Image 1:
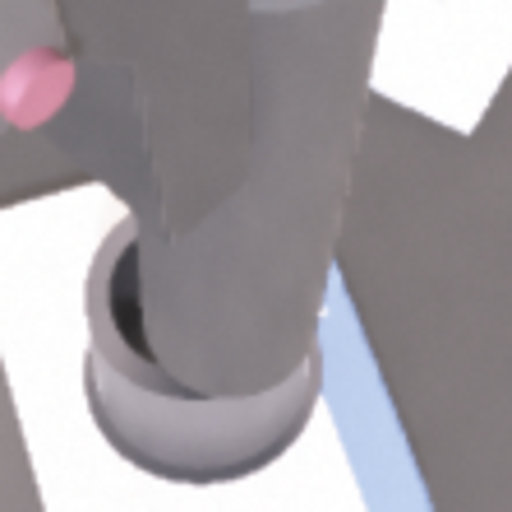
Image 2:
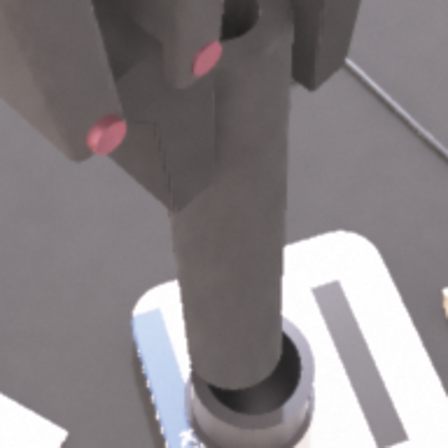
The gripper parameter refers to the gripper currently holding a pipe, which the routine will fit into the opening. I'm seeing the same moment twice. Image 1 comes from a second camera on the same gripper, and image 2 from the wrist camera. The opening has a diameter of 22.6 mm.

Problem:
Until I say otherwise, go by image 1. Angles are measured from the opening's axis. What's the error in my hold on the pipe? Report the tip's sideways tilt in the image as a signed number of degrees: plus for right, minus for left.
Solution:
-1.6°

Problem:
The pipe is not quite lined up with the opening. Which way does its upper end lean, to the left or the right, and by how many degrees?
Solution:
To the right, 1.6°

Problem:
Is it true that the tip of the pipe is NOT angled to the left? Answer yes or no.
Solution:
no

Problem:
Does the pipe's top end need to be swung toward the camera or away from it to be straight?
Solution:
The top end needs to be swung away from the camera.

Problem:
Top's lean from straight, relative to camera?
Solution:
8.0° toward the camera.

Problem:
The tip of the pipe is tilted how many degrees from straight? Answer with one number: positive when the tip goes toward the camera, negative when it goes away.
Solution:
-8.0°

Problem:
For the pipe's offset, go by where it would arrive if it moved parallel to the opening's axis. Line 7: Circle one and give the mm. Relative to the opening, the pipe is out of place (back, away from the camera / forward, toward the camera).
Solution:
Forward, toward the camera, 4 mm

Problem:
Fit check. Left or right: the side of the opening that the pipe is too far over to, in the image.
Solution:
Right

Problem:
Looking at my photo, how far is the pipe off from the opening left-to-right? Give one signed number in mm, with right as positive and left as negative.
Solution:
+4 mm

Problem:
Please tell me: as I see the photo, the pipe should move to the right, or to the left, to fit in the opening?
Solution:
To the left
